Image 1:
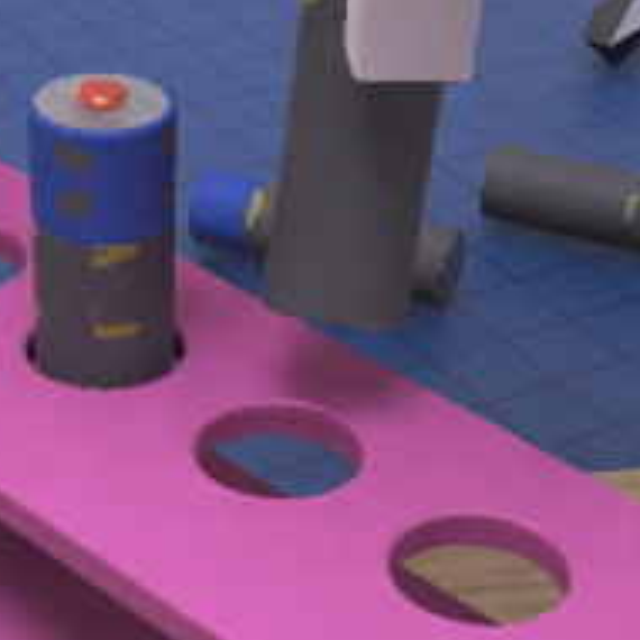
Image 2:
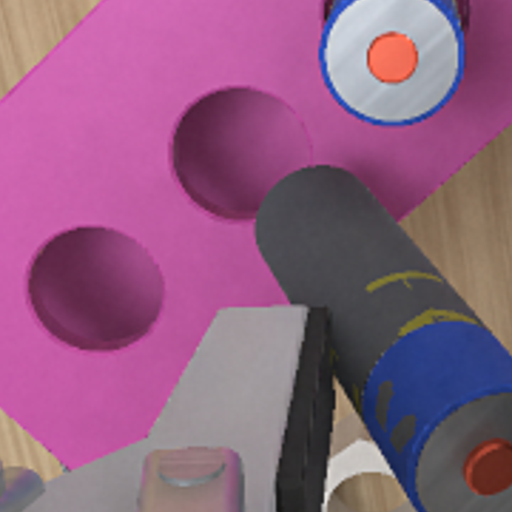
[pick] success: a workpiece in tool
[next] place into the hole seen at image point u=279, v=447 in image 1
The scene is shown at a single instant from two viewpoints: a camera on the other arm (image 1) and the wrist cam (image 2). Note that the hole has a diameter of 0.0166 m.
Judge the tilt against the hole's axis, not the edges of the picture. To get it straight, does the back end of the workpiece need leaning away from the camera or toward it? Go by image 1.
Toward the camera

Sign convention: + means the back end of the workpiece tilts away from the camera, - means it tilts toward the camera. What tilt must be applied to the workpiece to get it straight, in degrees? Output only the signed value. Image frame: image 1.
-20.9

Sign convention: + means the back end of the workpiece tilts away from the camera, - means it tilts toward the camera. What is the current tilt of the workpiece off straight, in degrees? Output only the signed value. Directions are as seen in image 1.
+20.9

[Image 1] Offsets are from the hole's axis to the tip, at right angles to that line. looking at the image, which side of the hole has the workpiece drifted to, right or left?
right

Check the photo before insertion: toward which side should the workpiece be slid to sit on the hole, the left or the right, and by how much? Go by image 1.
The left, 4.5 mm

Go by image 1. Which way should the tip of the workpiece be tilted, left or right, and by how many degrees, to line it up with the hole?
Right, 4.6 degrees

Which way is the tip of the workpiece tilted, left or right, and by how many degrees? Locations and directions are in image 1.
Left, 4.6 degrees

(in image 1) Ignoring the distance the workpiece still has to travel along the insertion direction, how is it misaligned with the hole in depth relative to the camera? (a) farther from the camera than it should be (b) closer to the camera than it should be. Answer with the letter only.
a
